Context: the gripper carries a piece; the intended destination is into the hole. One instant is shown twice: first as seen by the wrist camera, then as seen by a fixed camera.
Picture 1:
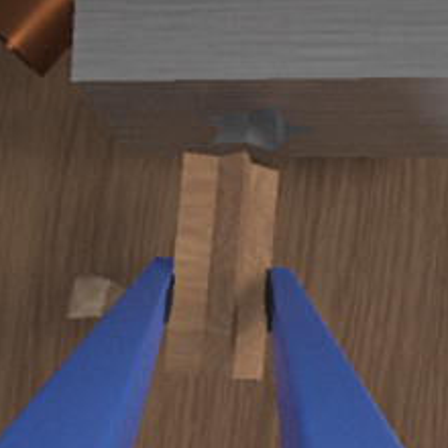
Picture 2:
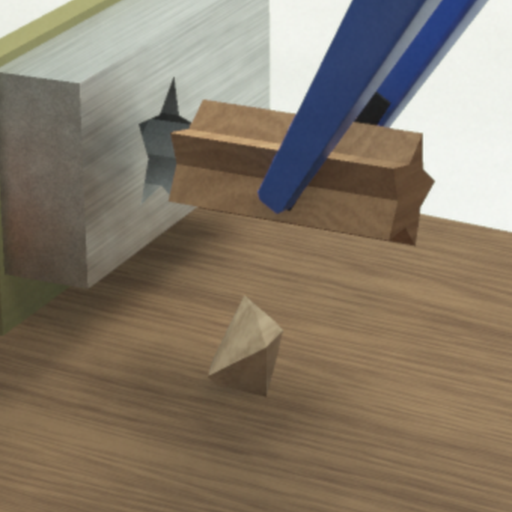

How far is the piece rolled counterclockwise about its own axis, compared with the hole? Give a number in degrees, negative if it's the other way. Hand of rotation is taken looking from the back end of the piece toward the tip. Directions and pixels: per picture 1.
-6.3
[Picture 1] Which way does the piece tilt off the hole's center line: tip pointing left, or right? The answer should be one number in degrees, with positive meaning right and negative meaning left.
+2.9
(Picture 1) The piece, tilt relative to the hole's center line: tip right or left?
Right
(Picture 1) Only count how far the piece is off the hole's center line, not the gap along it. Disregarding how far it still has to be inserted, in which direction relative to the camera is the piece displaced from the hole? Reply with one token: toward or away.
toward
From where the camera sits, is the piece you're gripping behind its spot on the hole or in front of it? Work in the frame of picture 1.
In front
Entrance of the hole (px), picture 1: [256, 130]
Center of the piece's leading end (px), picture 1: [227, 167]
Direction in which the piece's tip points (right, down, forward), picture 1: [0.09, -0.99, 0.06]
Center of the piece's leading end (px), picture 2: [192, 157]
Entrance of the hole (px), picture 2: [165, 146]
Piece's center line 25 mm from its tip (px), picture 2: [281, 172]
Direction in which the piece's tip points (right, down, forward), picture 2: [-0.89, -0.19, 0.42]
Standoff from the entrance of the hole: 11.5 mm
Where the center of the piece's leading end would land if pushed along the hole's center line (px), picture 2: [151, 151]
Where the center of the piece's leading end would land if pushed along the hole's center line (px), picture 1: [228, 128]
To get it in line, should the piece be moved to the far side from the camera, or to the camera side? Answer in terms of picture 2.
To the far side from the camera, 7.9 mm.
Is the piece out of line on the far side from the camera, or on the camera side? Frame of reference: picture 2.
On the camera side, 7.9 mm.
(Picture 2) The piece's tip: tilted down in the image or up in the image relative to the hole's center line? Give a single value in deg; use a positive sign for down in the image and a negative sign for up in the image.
-0.9
